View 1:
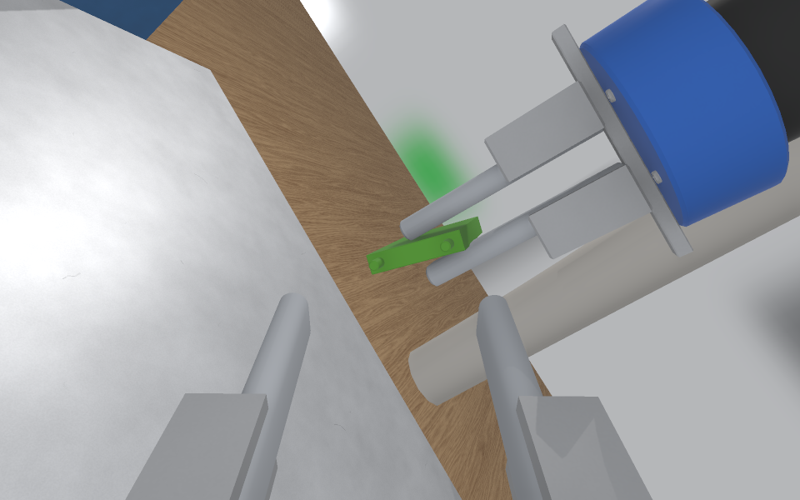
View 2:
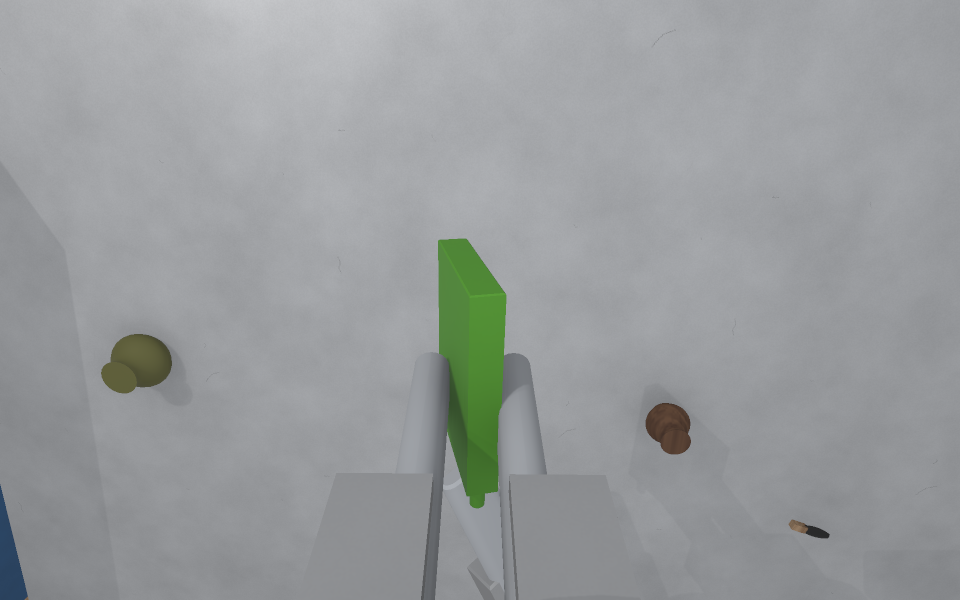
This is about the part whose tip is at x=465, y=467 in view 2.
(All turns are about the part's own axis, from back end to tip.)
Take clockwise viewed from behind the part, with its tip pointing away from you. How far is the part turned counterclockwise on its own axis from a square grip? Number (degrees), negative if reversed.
13
